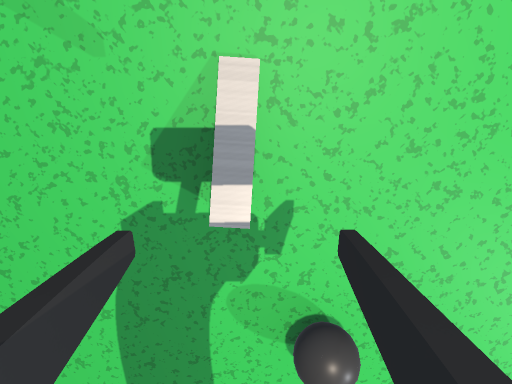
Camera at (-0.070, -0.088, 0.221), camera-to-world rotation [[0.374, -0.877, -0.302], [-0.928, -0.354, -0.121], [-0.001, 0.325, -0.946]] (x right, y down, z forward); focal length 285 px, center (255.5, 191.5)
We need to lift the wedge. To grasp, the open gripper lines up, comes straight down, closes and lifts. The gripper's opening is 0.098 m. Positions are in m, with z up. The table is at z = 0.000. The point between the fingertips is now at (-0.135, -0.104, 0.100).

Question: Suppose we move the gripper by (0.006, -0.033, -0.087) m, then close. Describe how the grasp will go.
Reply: A finger hits the wedge on the way in.

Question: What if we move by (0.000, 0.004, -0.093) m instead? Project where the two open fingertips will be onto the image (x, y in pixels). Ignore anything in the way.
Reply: (177, 182) and (302, 181)

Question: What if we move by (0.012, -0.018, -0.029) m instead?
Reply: (190, 211) and (362, 210)

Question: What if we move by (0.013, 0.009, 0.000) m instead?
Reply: (122, 212) and (335, 211)

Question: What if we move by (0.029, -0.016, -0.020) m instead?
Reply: (193, 188) and (381, 187)
